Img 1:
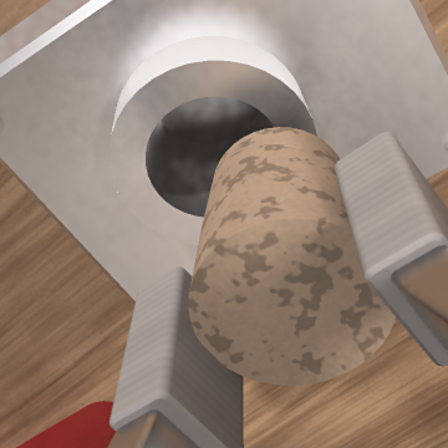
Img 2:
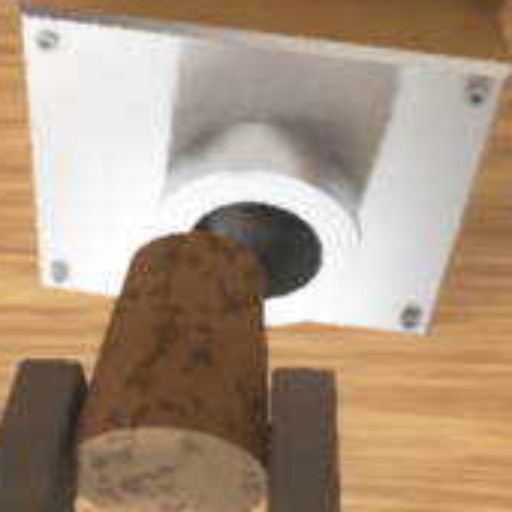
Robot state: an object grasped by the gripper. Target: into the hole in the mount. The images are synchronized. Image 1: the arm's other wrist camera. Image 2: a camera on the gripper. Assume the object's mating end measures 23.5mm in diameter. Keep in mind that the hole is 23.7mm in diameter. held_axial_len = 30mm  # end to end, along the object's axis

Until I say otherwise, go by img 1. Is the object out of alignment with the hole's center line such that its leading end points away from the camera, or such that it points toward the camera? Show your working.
Leading end at (279, 188)
20 mm back along its center line: (287, 260)
If it were straight, that would be at (299, 265)
The difference has a component of 6.3 px toward the camera
At about 6.0 px/mm, that's 6.3 / 6.0 = 1.0 mm
Its back end leans asin(1.0 / 20) = 3° that way, so its leading end points away from the camera
Answer: away
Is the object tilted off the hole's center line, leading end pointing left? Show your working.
Leading end at (279, 188)
20 mm back along its center line: (287, 260)
If it were straight, that would be at (299, 265)
The difference has a component of 11.0 px left
At about 7.56 px/mm, that's 11.0 / 7.56 = 1.5 mm
Its back end leans asin(1.5 / 20) = 4° that way, so its leading end points right
Answer: no
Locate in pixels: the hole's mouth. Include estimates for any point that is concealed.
(214, 160)
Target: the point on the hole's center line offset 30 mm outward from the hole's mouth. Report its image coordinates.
(224, 266)
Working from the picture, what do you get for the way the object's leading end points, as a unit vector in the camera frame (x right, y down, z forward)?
[0.04, -0.46, 0.89]
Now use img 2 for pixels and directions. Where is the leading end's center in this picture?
(196, 276)
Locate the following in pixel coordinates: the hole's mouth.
(254, 253)
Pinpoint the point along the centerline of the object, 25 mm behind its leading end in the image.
(173, 440)
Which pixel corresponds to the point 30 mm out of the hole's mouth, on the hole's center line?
(233, 419)
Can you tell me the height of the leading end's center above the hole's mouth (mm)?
10.9 mm
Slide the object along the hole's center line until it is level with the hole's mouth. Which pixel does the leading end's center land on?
(206, 225)
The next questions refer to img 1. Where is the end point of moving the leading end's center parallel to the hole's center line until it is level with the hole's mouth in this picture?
(271, 156)
